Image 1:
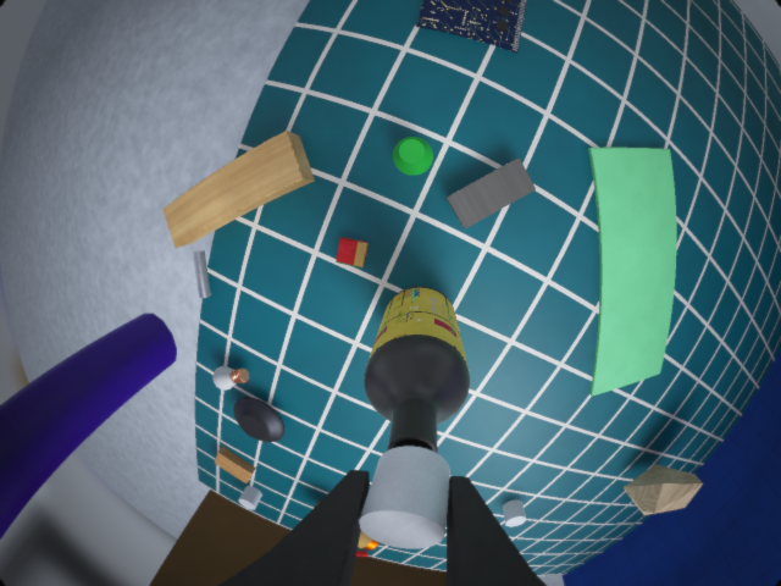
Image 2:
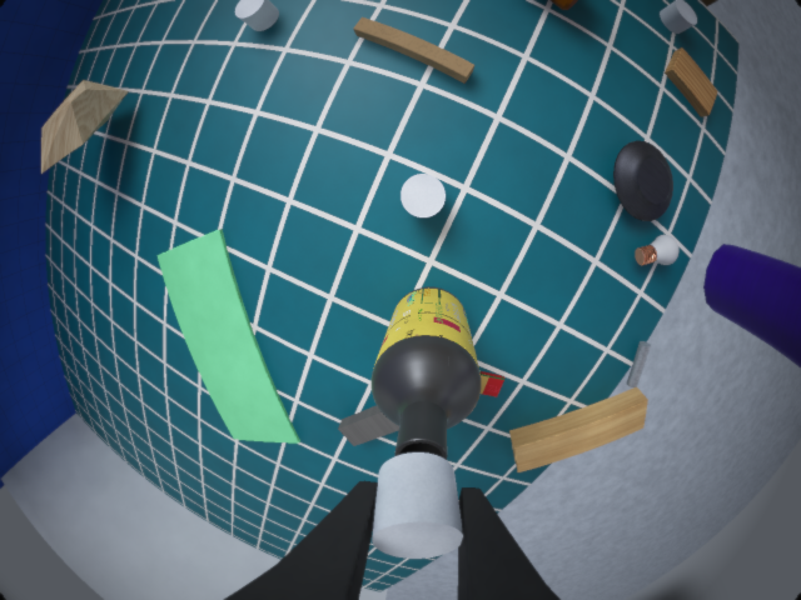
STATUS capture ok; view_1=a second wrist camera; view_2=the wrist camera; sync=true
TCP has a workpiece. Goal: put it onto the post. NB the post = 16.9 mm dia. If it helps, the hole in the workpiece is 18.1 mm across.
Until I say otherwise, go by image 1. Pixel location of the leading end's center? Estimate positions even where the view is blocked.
[413, 469]
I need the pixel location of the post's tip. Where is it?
[412, 452]
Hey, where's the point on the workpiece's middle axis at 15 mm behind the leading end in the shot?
[406, 507]
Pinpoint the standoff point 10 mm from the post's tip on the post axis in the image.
[410, 475]
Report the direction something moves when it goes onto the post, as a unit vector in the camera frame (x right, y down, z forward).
[0.11, -0.31, 0.95]
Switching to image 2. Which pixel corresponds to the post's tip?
[420, 457]
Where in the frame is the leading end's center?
[416, 476]
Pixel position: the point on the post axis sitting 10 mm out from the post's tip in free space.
[418, 480]
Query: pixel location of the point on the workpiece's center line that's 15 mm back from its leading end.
[417, 516]
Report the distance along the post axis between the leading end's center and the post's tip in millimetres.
8 mm
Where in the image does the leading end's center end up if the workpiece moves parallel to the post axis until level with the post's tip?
[418, 458]
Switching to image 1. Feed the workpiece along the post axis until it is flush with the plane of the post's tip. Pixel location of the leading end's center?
[414, 452]
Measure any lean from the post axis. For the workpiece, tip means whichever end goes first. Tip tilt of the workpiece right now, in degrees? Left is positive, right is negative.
-5°
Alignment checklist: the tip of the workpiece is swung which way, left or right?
right
